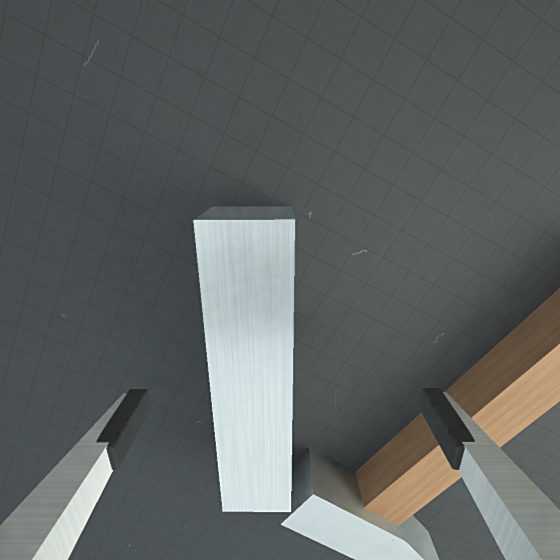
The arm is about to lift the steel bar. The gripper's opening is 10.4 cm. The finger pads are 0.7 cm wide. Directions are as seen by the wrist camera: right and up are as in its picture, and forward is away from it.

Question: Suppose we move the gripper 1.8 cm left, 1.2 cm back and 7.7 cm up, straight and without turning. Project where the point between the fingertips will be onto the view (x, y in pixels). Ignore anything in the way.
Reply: (234, 191)

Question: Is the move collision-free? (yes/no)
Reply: yes
